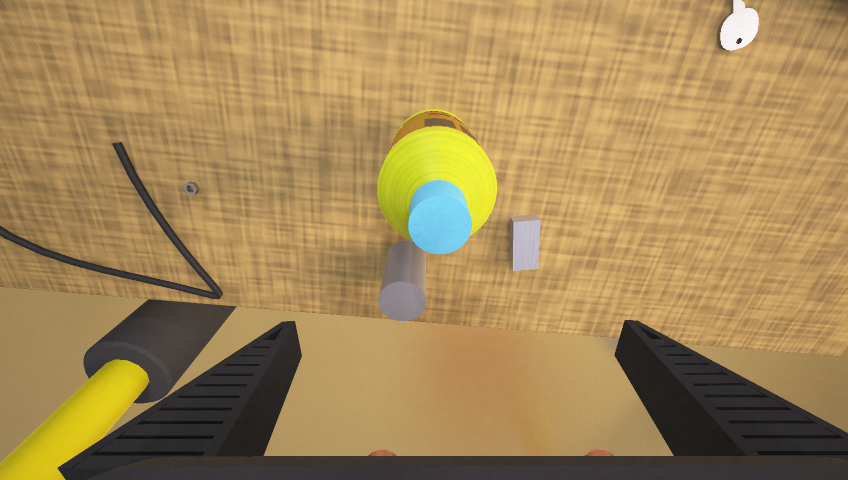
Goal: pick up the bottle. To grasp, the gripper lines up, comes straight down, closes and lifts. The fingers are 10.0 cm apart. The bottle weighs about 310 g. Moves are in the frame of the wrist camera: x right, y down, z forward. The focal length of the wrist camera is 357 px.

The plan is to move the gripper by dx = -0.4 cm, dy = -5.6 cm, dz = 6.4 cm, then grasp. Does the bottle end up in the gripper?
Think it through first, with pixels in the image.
Open fingertips: (336, 189) and (540, 188)
Their height above the table: 13.2 cm
Way in: clear.
The fingers overlap it by 2.5 cm from their tips.
Width at the pads: 2.7 cm
Once gripped, the pads press on it about 5° from head-on.
Weight: about 310 g
Center of mass: (435, 171), 0.8 cm horizontally from the middle of where it's gripped
The pads can hold that.
Answer: Yes.
